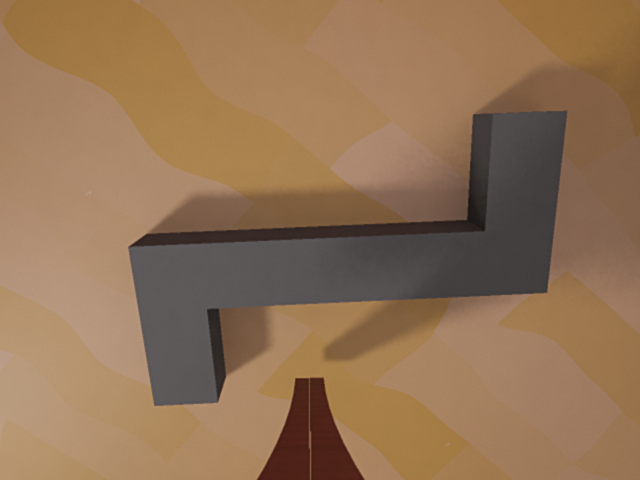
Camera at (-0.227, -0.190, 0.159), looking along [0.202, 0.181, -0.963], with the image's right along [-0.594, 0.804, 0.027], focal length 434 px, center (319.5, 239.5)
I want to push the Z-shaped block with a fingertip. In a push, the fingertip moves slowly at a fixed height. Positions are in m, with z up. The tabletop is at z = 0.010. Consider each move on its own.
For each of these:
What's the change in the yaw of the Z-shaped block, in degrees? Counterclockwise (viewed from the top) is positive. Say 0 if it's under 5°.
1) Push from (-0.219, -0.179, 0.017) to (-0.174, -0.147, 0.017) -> 13
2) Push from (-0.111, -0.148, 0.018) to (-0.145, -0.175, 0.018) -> -13
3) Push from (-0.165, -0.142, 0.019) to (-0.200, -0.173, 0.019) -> -20
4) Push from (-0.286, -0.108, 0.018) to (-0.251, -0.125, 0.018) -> 0
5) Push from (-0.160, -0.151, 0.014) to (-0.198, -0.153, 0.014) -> 0
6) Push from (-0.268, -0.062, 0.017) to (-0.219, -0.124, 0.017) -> 0
